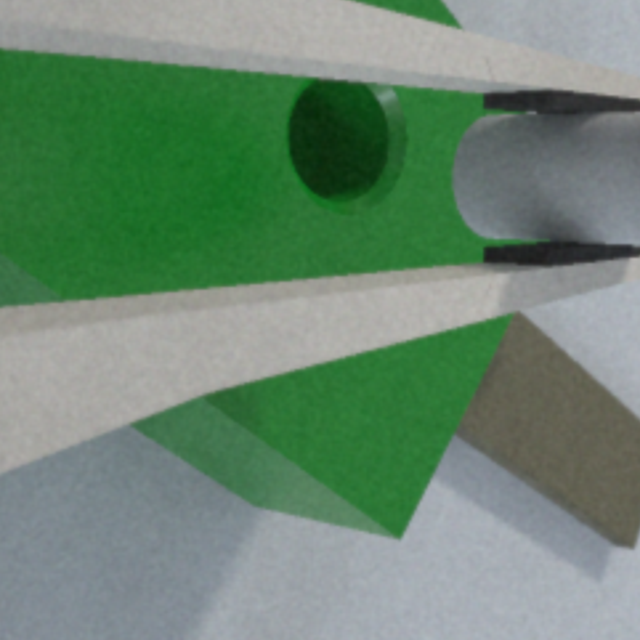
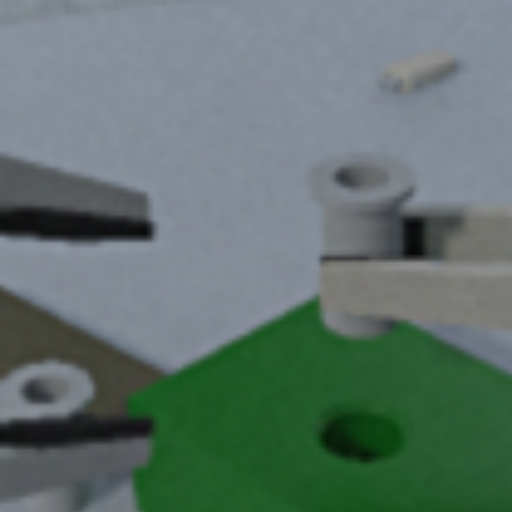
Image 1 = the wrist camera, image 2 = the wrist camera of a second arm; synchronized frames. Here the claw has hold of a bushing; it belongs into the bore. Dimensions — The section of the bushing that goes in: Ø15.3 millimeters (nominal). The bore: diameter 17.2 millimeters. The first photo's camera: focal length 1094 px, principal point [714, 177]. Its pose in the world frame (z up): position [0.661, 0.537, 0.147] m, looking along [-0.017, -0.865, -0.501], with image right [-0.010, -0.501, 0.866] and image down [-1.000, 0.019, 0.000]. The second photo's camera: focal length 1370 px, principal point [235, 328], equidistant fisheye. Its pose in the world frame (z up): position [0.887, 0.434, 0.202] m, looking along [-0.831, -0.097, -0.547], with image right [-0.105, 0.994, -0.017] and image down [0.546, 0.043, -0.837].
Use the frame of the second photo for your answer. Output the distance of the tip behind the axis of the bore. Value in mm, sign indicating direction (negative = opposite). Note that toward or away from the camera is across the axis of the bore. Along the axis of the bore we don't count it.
5.2
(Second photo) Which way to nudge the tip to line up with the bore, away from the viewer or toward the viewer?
Toward
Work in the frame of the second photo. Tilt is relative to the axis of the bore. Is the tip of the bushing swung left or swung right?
It's swung right.
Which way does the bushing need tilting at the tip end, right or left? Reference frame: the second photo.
Left
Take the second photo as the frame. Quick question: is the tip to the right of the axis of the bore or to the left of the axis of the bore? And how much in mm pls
Left, 1.2 mm
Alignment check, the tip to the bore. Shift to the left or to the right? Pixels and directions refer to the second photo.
Right
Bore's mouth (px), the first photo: [349, 138]
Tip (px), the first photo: [494, 176]
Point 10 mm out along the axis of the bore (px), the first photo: [404, 136]
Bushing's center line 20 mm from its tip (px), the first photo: [631, 178]
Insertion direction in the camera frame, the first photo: [-0.87, 0.00, 0.50]
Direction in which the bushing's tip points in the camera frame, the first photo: [-0.88, -0.01, 0.47]
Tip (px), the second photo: [361, 316]
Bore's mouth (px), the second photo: [363, 430]
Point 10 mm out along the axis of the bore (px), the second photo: [364, 390]
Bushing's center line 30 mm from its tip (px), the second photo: [361, 180]
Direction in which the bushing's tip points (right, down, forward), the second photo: [0.05, 0.84, 0.53]
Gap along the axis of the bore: 24.1 mm
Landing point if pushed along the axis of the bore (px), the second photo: [357, 414]
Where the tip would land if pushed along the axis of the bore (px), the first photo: [357, 176]
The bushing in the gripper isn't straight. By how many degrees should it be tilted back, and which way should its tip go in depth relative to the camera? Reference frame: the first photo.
2°, tip away from the camera
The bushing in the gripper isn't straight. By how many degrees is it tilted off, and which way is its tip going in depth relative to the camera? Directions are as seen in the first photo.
2°, tip toward the camera
